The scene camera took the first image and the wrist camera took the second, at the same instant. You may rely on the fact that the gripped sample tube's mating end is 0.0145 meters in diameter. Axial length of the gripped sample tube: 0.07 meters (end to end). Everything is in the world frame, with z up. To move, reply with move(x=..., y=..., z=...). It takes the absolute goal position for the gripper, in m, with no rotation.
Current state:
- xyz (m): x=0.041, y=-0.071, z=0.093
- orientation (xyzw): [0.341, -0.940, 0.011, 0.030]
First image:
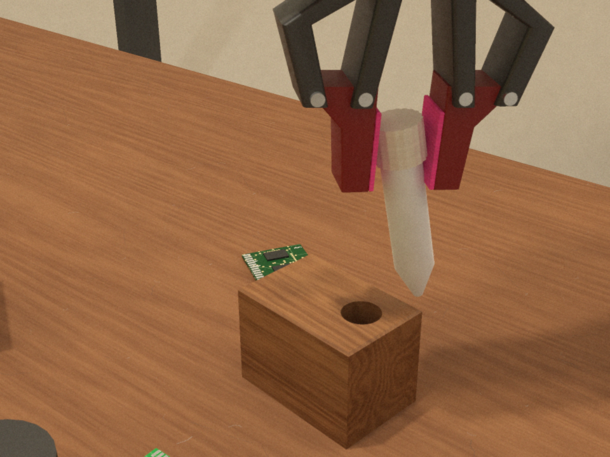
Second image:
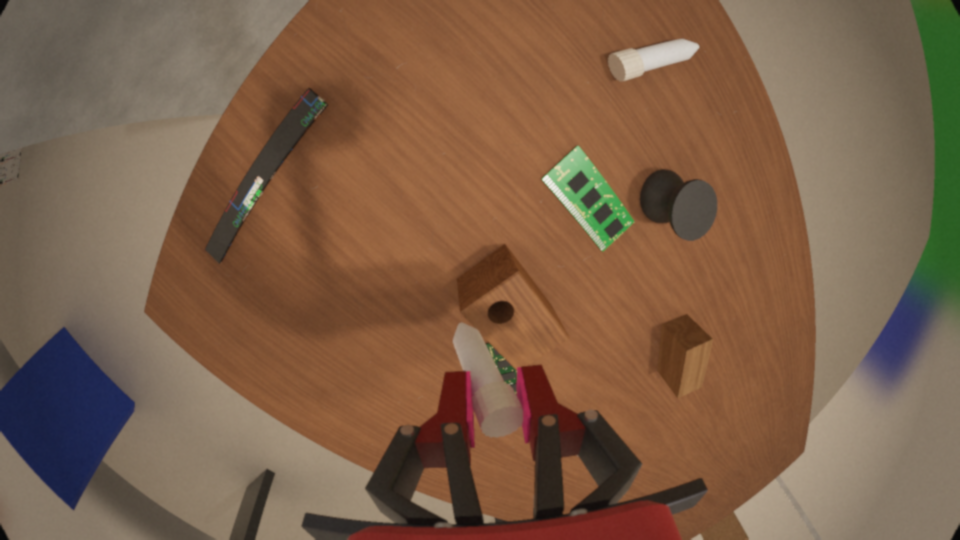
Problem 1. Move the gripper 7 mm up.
move(x=0.041, y=-0.071, z=0.100)
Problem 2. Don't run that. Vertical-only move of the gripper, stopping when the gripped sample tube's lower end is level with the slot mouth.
move(x=0.041, y=-0.071, z=0.090)
